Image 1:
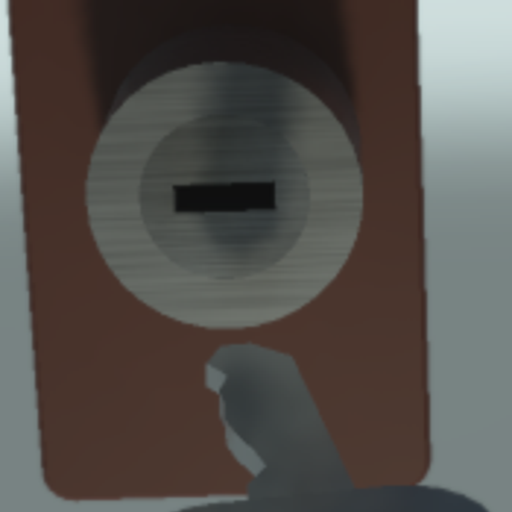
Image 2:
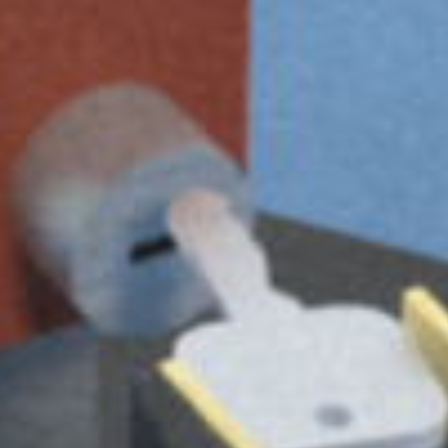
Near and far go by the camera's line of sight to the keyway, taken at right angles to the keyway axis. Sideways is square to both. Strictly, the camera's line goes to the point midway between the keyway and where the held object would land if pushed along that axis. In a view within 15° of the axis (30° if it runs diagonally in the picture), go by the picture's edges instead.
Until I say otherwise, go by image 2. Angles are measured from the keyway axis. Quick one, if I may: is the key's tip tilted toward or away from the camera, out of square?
Away

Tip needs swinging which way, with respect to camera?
Toward the camera.

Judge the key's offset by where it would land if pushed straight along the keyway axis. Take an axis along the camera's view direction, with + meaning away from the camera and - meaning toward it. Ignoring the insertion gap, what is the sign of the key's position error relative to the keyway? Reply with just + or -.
-

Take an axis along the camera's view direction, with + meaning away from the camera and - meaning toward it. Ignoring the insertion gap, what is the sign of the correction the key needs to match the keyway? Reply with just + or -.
+

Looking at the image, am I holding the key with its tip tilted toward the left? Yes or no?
No

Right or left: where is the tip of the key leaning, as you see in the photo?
right
